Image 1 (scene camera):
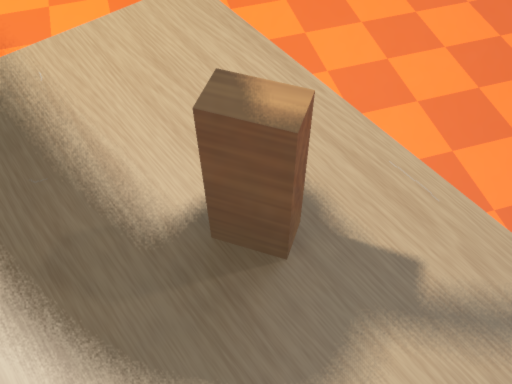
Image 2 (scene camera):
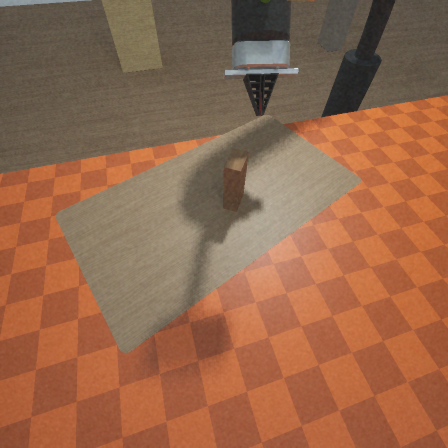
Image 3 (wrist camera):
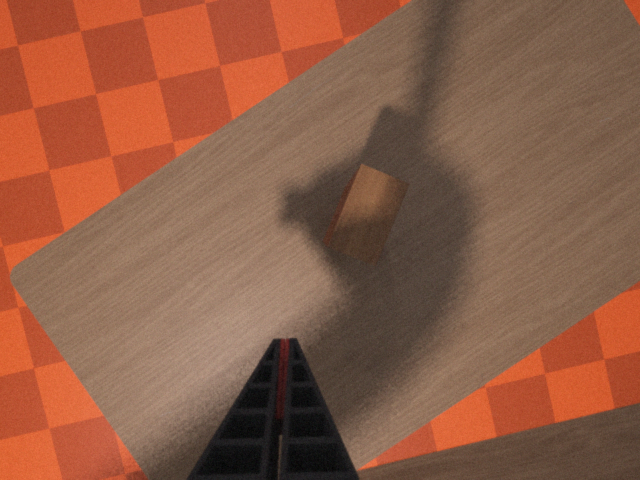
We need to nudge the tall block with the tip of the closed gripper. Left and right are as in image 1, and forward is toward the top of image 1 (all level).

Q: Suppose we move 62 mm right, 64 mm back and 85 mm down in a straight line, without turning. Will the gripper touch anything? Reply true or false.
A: true
